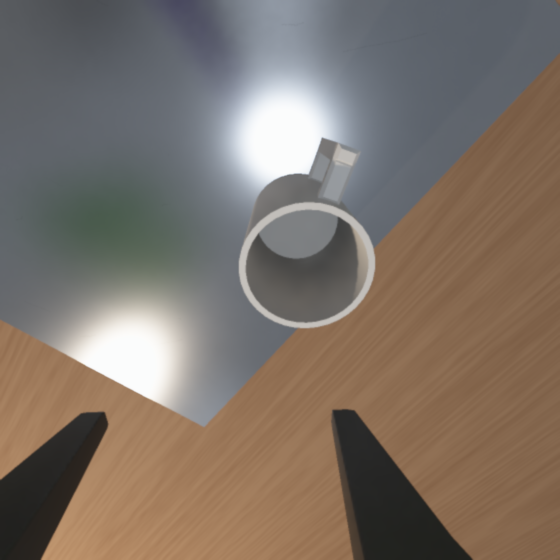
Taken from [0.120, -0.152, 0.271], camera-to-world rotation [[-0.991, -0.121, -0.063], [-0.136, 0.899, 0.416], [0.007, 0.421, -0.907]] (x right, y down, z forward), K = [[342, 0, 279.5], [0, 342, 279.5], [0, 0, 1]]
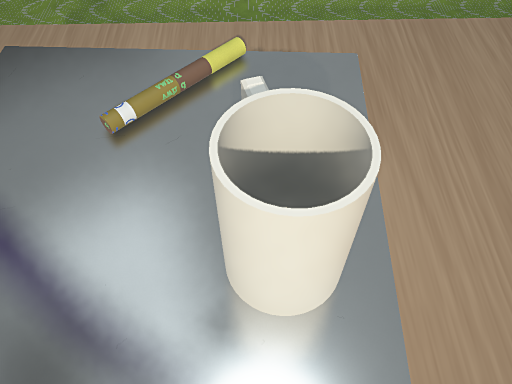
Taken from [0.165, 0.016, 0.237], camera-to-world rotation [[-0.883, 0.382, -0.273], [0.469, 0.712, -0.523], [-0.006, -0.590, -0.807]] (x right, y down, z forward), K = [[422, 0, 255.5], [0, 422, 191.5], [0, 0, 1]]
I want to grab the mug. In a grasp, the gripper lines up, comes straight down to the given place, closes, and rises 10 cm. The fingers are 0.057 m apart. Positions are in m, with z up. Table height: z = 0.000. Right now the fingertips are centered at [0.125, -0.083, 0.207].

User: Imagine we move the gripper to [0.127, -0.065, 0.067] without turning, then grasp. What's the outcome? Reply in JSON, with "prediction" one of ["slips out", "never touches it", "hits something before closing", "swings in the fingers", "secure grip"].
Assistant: {"prediction": "secure grip"}

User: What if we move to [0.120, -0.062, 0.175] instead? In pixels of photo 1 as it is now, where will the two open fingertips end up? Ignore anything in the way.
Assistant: [167, 392] and [323, 390]

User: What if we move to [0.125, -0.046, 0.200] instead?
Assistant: [125, 485] and [305, 483]

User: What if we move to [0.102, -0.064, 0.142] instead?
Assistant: [228, 342] and [354, 341]

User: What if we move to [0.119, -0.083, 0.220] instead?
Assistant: [110, 470] and [370, 468]
